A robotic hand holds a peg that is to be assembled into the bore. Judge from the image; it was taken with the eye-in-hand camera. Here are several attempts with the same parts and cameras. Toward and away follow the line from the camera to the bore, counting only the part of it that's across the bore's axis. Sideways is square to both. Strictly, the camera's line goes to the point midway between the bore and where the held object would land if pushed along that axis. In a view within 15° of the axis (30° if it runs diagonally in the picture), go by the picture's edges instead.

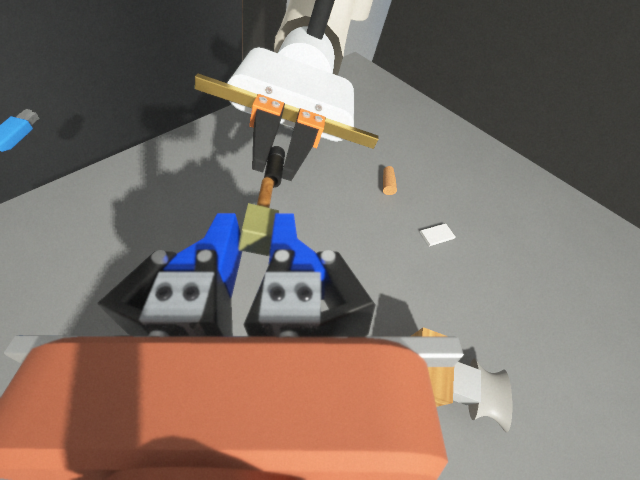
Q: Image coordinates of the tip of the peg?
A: (267, 182)

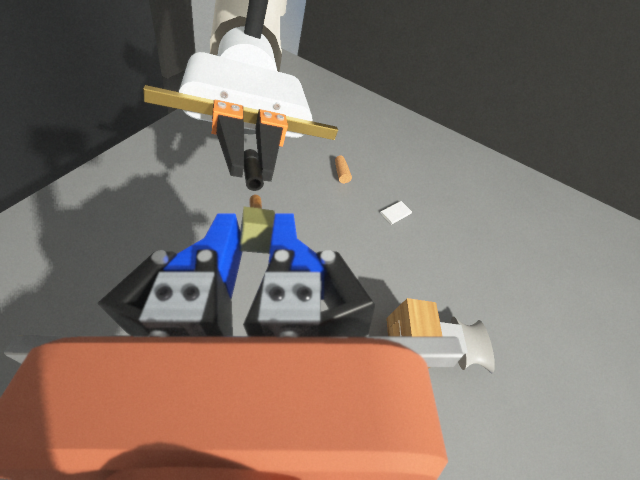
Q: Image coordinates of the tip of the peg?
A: (255, 199)

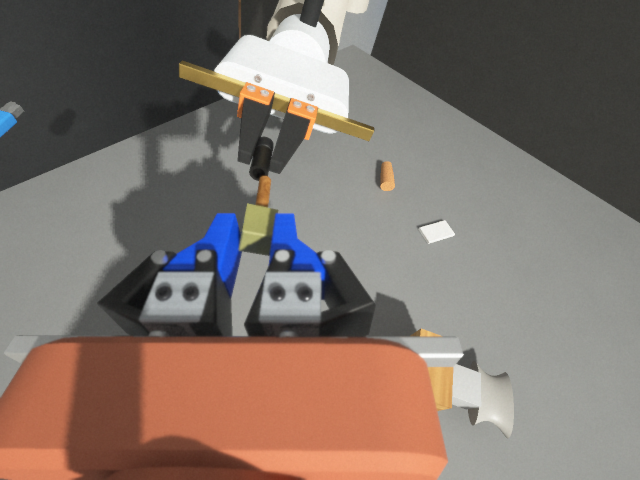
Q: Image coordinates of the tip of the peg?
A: (265, 180)

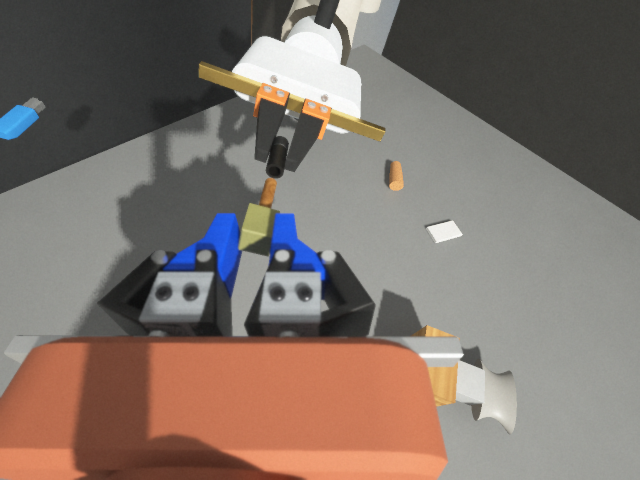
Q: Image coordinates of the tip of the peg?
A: (271, 182)

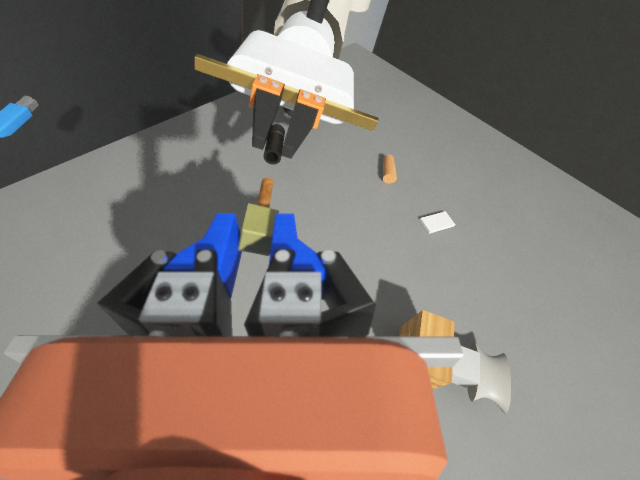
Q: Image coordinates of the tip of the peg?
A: (267, 182)

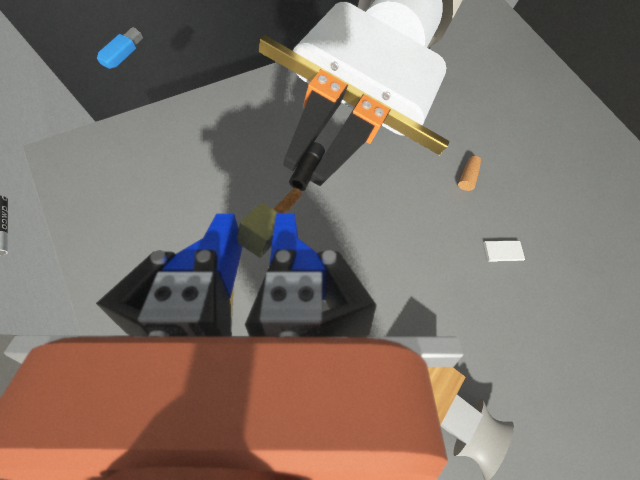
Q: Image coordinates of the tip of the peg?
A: (296, 193)

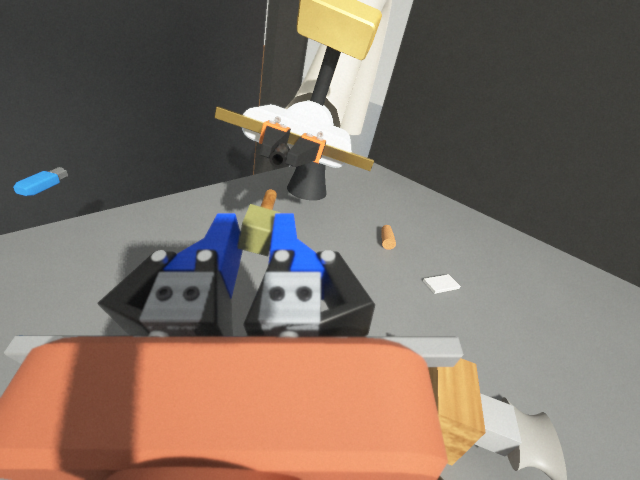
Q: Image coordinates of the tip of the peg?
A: (271, 194)

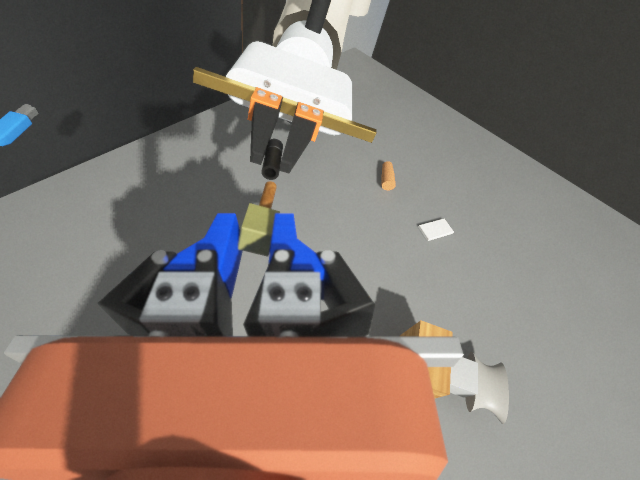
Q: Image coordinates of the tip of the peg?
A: (270, 186)
